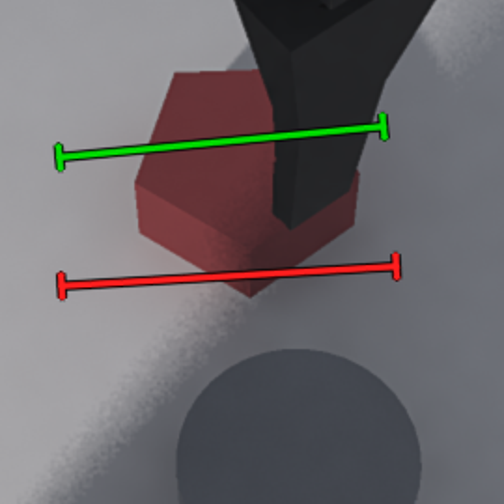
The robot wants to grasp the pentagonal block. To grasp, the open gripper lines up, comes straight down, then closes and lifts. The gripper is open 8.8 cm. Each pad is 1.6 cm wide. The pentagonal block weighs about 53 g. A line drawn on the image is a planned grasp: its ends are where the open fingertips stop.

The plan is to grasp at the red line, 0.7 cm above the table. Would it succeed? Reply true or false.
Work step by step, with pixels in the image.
Open fingertips: (61, 285) and (396, 266)
Way in: clear.
The fingers overlap it by 2.0 cm from their tips.
They only catch its edge, so the first finger pushes it aside.
Answer: false
